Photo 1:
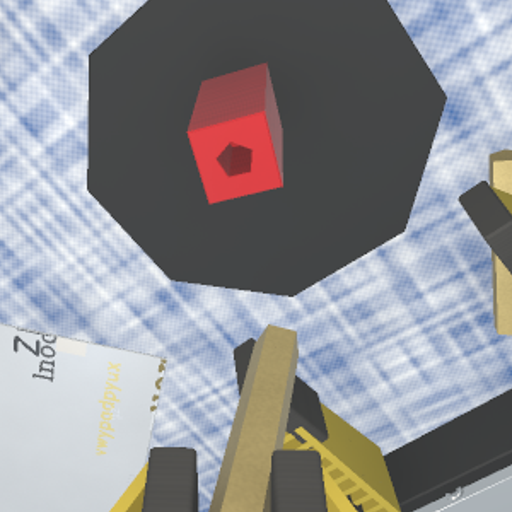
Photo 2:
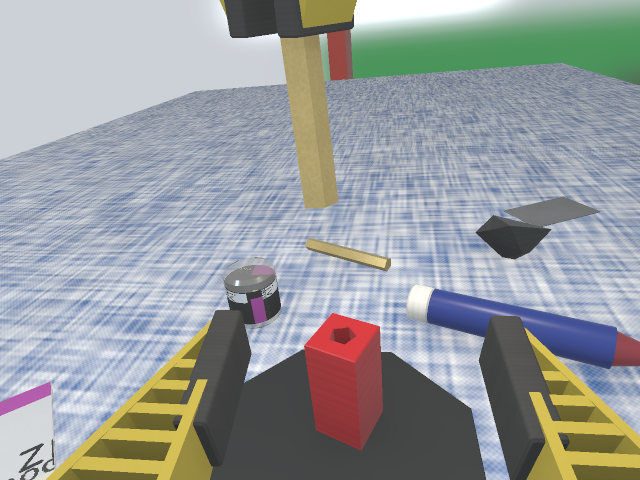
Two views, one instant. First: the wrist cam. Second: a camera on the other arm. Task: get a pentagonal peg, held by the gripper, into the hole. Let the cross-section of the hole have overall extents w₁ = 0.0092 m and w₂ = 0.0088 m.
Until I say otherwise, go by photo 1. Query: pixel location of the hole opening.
(235, 160)
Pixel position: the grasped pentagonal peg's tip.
(278, 343)
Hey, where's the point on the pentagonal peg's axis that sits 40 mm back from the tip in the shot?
(245, 488)
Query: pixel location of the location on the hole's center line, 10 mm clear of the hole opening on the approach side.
(233, 176)
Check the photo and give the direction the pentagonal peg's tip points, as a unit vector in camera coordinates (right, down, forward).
[0.25, -0.51, 0.82]
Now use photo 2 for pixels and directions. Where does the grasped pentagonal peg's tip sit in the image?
(320, 203)
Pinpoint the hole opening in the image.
(342, 334)
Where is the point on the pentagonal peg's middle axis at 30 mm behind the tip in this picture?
(303, 77)
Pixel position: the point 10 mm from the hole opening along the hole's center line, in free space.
(340, 311)
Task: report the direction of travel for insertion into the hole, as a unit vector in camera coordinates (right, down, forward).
[0.09, 0.89, 0.45]
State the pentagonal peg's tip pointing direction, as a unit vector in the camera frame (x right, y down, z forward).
[0.13, 0.94, 0.33]
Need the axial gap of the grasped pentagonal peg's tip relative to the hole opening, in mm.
57 mm
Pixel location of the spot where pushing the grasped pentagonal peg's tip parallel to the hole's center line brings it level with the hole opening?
(337, 372)
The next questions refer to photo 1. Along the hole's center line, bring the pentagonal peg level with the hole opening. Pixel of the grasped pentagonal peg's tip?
(277, 212)
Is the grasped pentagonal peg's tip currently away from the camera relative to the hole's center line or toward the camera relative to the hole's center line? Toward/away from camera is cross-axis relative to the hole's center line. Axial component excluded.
away
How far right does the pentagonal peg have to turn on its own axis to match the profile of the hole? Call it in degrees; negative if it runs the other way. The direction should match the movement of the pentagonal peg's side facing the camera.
11
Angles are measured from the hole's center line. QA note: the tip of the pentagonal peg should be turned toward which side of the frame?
Left
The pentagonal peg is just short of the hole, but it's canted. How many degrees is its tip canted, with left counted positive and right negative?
-7°
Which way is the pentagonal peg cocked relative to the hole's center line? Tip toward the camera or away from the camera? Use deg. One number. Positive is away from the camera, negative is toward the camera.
4
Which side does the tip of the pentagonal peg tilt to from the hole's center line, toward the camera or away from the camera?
away
